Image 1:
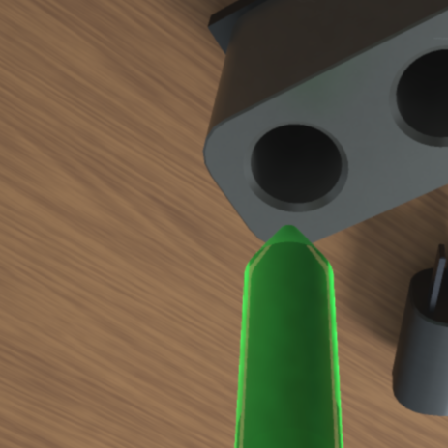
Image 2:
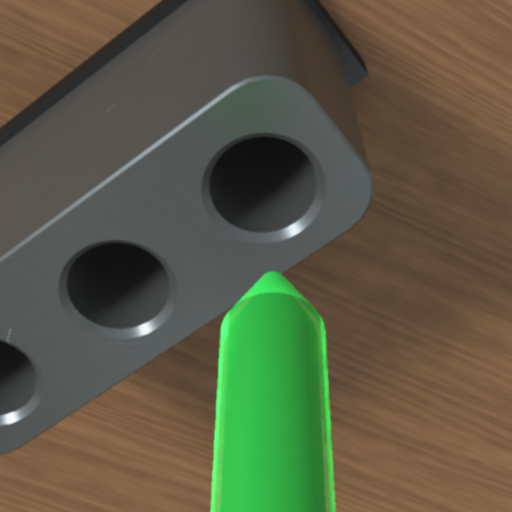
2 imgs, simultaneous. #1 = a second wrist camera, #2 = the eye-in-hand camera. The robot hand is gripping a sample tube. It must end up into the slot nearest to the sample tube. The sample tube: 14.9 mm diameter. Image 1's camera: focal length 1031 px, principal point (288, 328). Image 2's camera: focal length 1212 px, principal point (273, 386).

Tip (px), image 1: (288, 233)
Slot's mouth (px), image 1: (295, 168)
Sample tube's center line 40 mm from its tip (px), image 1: (288, 386)
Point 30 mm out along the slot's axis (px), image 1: (286, 258)
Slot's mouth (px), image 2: (263, 189)
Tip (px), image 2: (273, 281)
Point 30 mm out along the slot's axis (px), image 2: (274, 289)
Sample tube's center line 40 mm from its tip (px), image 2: (273, 462)
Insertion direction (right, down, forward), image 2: [-0.06, -0.62, 0.78]
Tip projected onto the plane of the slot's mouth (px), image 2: (264, 199)
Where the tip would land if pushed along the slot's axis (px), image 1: (296, 160)
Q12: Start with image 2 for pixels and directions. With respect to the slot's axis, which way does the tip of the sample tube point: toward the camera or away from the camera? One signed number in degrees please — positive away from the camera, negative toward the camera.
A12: -1
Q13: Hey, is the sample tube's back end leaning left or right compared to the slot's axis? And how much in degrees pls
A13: Left, 3 deg
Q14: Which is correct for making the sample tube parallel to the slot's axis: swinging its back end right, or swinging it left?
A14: Right
